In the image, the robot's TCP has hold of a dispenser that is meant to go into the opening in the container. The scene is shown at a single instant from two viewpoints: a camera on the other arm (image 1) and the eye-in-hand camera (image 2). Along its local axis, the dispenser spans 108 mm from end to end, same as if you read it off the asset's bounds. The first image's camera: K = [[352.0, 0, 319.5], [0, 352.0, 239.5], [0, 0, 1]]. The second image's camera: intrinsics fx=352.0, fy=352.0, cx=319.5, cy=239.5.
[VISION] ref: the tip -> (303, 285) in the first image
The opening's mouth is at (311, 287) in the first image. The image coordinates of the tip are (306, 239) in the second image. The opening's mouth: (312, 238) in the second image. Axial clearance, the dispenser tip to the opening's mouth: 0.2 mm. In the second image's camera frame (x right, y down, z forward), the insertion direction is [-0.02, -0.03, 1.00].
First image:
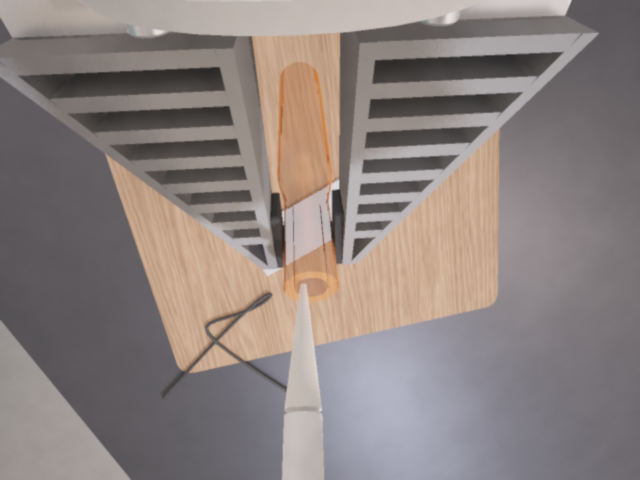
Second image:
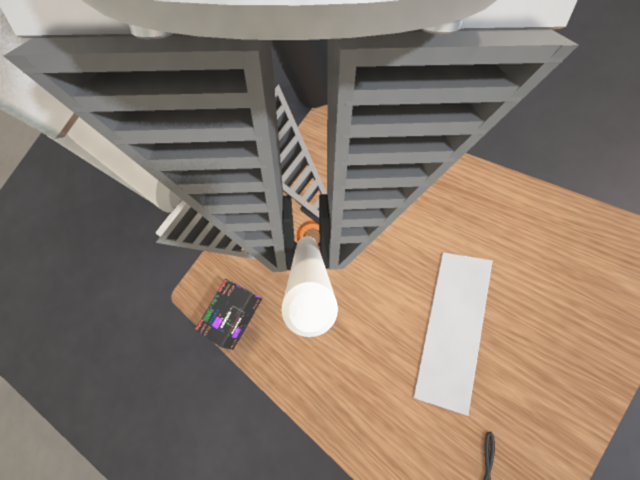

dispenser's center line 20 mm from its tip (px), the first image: (303, 367)
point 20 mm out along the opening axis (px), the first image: (315, 367)
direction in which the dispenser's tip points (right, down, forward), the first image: [-0.03, -0.79, 0.62]
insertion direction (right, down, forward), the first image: [-0.06, -0.75, 0.65]
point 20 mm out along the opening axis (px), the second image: (312, 239)
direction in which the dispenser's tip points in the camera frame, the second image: [-0.04, -0.09, 1.00]
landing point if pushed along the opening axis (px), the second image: (306, 239)
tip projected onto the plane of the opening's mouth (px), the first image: (303, 284)

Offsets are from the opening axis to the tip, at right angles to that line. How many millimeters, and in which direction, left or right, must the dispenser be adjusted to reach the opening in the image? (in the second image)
2.5 mm, right

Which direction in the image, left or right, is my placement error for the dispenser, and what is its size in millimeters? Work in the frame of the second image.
Left, 2.5 mm

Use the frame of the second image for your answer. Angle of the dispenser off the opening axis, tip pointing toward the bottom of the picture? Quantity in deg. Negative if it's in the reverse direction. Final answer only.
-3

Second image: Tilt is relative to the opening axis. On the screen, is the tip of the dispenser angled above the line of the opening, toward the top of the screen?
Yes

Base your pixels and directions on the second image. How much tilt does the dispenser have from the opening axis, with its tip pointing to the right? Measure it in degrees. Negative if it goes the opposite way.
-1

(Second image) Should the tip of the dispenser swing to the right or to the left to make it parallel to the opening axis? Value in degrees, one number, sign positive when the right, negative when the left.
1

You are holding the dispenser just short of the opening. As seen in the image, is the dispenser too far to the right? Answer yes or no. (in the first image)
No

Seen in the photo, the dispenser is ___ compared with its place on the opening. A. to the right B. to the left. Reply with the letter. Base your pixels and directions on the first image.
B
